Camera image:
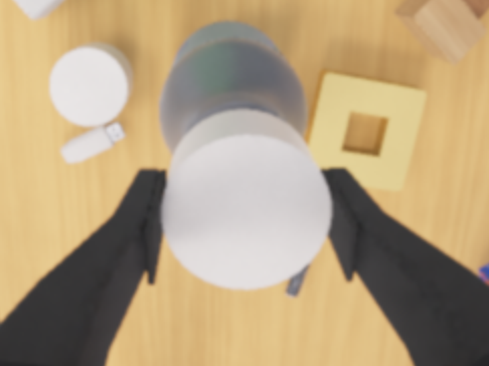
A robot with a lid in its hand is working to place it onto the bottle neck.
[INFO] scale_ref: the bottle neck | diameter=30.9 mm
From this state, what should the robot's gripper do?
It's lined up and straight, so guide it straight on.
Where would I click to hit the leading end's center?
(242, 179)
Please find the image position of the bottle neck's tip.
(239, 158)
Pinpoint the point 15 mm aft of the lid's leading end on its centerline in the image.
(245, 203)
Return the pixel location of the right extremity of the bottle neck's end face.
(294, 150)
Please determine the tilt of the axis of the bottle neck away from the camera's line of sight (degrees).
18
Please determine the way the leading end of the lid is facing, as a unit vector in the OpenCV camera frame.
[0.00, -0.14, 0.99]
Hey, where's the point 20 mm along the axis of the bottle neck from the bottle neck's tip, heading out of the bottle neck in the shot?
(242, 184)
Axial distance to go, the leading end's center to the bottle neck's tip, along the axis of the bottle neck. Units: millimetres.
17 mm
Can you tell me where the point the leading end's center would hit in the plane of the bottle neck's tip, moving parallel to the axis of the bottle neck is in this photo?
(239, 158)
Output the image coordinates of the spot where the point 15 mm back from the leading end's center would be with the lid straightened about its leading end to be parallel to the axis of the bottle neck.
(245, 203)
